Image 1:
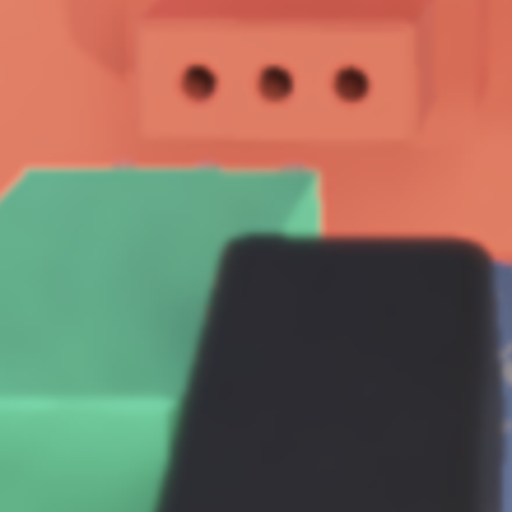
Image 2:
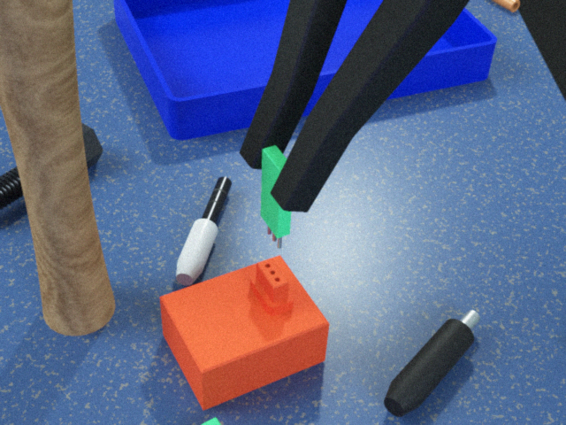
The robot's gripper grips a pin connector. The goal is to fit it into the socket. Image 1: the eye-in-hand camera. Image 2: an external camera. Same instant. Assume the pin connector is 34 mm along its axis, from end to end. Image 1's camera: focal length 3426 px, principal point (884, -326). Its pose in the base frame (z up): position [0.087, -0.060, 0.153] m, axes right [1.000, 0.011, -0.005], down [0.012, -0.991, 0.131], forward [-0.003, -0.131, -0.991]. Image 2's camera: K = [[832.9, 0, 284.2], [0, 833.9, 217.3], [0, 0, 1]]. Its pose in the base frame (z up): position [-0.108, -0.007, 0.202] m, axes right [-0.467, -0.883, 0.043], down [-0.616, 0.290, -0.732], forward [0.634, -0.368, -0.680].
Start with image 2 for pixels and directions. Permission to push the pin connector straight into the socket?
Yes. It's lined up and straight, so slide it straight in.
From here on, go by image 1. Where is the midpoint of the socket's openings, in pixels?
(273, 85)
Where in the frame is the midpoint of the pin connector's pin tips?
(208, 177)
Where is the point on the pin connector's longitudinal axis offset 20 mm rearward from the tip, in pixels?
(97, 330)
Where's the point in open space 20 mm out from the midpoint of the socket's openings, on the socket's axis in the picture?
(183, 209)
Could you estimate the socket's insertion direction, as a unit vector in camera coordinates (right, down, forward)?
[0.00, -0.13, 0.99]
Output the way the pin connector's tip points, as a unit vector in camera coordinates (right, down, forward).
[0.00, -0.13, 0.99]
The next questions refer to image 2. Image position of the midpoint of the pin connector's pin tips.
(274, 240)
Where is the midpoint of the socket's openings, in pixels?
(272, 272)
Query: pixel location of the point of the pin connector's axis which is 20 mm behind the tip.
(276, 193)
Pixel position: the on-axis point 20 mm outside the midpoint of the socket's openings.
(274, 228)
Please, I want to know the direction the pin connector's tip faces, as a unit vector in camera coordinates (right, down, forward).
[-0.04, 0.73, 0.68]
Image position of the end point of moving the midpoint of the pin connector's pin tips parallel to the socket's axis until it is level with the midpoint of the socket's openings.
(272, 272)
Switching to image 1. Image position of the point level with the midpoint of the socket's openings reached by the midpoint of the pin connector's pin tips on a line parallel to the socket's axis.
(273, 87)
